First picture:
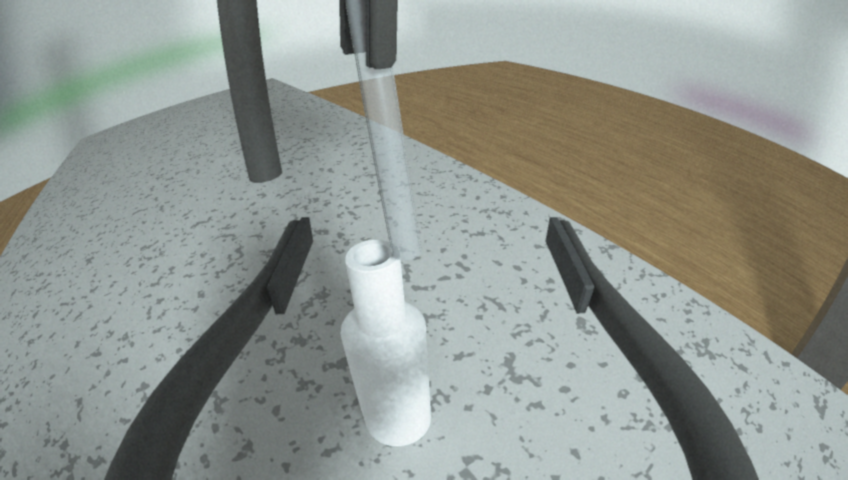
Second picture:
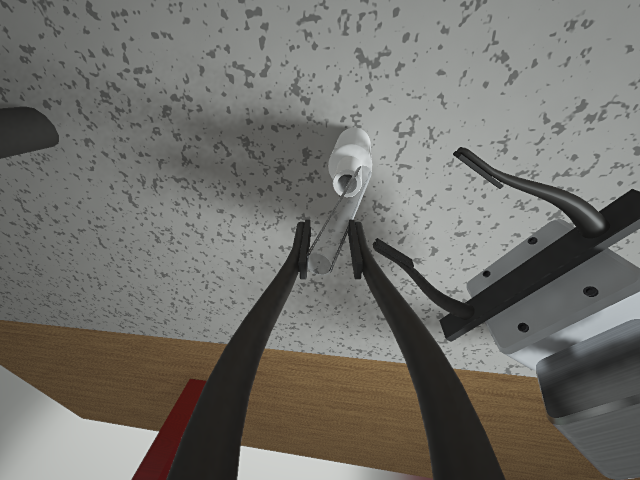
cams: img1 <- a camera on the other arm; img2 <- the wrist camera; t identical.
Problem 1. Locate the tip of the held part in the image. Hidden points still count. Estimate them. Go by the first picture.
[407, 252]
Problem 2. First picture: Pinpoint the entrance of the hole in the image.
[372, 254]
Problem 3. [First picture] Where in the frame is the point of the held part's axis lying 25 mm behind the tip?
[393, 179]
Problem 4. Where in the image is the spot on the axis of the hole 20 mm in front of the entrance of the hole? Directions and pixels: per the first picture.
[365, 202]
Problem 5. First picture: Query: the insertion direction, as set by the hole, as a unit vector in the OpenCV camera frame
[0.04, 0.83, 0.55]
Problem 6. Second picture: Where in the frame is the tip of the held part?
[363, 173]
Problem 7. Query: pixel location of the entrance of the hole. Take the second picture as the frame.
[347, 184]
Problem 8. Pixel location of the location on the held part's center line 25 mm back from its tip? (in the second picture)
[355, 190]
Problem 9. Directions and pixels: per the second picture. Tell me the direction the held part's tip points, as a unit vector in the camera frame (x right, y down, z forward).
[0.30, -0.55, 0.78]
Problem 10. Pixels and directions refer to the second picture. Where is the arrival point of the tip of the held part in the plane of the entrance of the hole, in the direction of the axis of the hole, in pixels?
[363, 171]
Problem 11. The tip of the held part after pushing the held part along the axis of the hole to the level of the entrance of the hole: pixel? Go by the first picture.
[407, 260]
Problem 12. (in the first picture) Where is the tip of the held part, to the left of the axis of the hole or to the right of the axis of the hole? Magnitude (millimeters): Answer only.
12 mm right
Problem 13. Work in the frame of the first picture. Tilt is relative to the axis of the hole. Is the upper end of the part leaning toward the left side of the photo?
Yes
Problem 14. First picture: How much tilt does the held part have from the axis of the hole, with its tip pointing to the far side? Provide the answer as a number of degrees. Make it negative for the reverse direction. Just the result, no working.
-8
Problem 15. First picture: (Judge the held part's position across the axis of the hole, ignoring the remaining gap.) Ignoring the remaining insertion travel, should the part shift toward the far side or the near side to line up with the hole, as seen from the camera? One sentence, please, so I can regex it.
It should shift toward the far side.
